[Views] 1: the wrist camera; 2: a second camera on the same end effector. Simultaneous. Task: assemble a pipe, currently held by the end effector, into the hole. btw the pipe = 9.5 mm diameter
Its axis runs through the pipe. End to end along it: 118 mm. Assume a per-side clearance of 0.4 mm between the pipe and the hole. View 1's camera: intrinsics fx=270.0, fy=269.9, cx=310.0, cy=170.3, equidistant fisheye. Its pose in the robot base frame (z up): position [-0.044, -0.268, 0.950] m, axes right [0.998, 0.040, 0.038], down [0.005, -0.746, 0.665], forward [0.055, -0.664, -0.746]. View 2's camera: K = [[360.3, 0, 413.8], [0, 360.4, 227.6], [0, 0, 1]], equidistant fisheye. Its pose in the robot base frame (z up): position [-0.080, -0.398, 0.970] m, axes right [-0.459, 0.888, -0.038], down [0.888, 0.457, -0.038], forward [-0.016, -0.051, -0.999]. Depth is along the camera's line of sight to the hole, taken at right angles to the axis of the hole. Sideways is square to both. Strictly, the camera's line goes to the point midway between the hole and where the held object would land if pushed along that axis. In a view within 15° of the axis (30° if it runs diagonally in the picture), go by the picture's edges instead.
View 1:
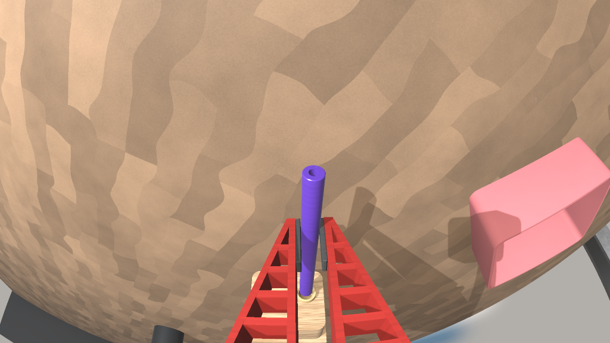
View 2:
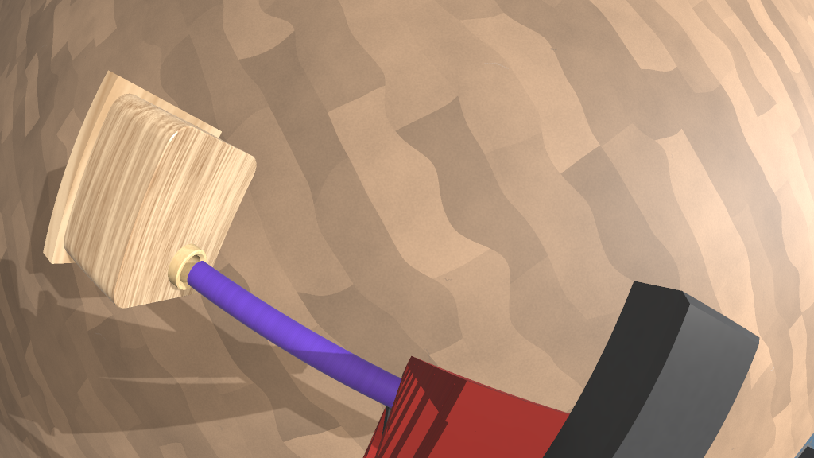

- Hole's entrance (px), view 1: (305,291)
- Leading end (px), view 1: (306,290)
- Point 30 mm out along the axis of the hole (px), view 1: (307,274)
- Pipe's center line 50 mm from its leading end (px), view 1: (308,258)
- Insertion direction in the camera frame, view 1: [-0.04, 0.75, 0.66]
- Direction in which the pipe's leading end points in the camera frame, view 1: [-0.04, 0.75, 0.66]
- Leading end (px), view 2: (196,273)
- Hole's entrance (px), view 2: (192,270)
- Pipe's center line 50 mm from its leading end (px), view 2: (325,356)
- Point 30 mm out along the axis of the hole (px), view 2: (263,319)
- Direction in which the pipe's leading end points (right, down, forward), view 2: [-0.89, -0.46, 0.05]
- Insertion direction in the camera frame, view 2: [-0.89, -0.46, 0.05]
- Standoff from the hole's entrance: 1.8 mm
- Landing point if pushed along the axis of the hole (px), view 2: (193,270)
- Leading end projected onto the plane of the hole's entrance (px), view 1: (305,291)

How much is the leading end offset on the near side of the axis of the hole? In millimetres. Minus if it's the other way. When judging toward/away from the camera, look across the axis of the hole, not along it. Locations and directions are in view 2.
-0.3
